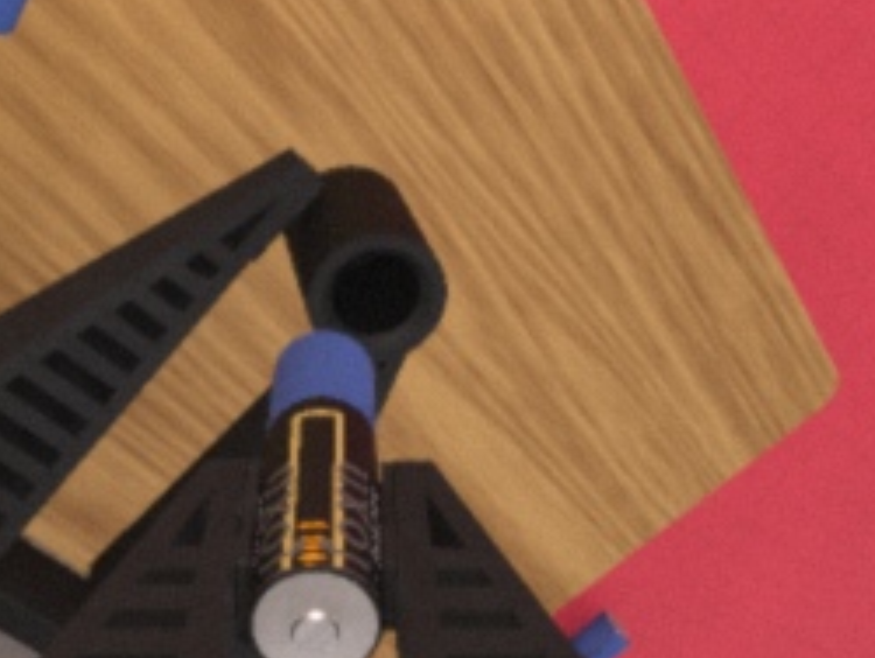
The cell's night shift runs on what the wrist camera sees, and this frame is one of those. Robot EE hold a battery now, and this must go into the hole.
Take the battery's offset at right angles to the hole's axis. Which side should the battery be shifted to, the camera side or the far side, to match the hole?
The far side, 4.5 mm.
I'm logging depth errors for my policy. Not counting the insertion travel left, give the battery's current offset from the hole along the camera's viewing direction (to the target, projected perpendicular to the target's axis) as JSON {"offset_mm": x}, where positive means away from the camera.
{"offset_mm": -4.5}
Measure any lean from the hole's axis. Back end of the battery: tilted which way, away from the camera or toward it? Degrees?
Toward the camera, 5°
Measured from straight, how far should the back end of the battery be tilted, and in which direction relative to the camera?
5°, away from the camera
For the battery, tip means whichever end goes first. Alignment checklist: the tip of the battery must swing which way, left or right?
left
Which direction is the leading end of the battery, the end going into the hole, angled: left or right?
right
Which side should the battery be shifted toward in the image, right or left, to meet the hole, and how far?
Right, 11.6 mm
